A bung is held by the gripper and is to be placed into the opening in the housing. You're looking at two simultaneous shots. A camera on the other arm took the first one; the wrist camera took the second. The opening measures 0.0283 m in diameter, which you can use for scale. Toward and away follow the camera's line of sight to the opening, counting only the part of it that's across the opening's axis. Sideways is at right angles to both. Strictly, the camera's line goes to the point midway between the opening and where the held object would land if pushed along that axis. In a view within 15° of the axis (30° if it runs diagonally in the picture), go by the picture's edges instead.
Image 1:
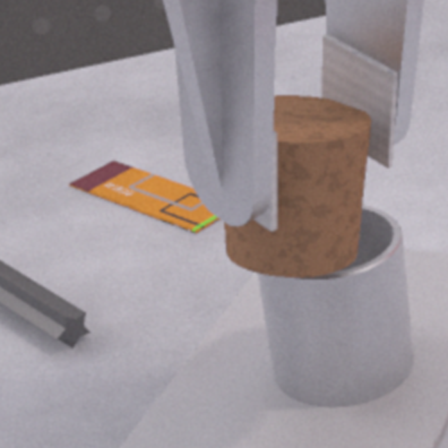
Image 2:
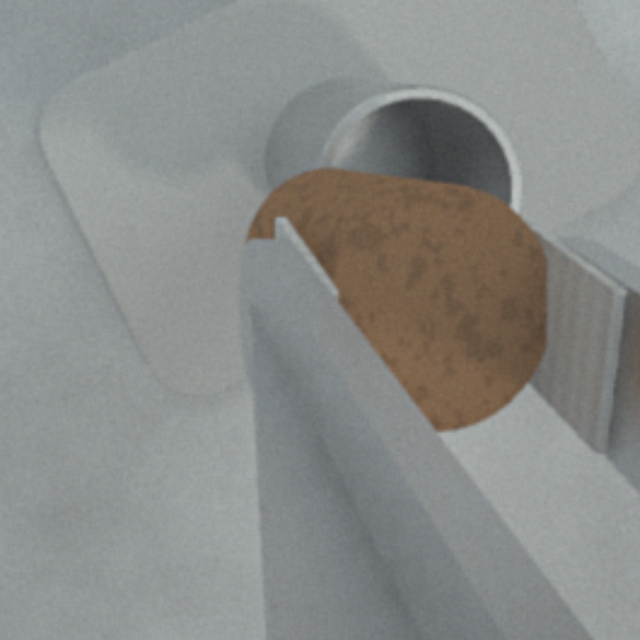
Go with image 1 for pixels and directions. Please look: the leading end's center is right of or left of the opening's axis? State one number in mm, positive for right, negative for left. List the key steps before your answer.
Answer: Leading end at (291, 250), opening at (327, 238)
Gap along the axis ≈ 8.2 mm
Pushed straight in, it lands at (296, 285)
Its miss has a component of 37.1 px left
Scale that way ≈ 4.81 px/mm
Offset = 37.1 / 4.81 = 7.7 mm
=> -7.7
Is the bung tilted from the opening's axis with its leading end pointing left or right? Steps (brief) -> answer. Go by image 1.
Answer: Leading end at (291, 250)
20 mm back along its center line: (293, 156)
If it were straight, that would be at (279, 161)
The difference has a component of 15.1 px right
At about 5.19 px/mm, that's 15.1 / 5.19 = 2.9 mm
Its back end leans asin(2.9 / 20) = 8° that way, so its leading end points left
=> left
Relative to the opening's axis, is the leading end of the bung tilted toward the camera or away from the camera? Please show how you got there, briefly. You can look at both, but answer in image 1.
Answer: Leading end at (291, 250)
20 mm back along its center line: (293, 156)
If it were straight, that would be at (279, 161)
The difference has a component of 5.4 px away from the camera
At about 2.31 px/mm, that's 5.4 / 2.31 = 2.3 mm
Its back end leans asin(2.3 / 20) = 7° that way, so its leading end points toward the camera
=> toward
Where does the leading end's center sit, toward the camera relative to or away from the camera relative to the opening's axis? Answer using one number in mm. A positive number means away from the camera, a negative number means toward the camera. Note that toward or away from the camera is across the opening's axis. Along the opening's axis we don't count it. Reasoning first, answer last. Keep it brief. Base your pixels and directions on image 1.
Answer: Image 1: leading end at (291, 250), opening at (327, 238)
Image 2: leading end at (327, 256), opening at (420, 188)
Let g be the gap along the axis, d the offset away from image 1's camera, and s the offset to the right in image 1
s ≈ -7.7 mm
In image 1 it looks -1.5 mm out along the axis: 0.87 g + 0.5 d + 0.01 s = -1.5
In image 2 it looks 14.2 mm across the axis (down is positive): -0.96 d + 0.29 s = 14.2
Solving: g = 8.2 mm, d = -17.1 mm
=> -17.1
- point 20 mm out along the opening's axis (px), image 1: (317, 155)
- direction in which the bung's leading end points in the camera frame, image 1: [-0.05, 0.92, 0.39]
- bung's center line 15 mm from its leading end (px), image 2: (384, 281)
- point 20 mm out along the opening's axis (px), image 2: (480, 212)
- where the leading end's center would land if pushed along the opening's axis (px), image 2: (311, 245)
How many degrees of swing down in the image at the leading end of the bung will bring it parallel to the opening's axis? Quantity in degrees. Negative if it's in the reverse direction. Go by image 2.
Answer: -5
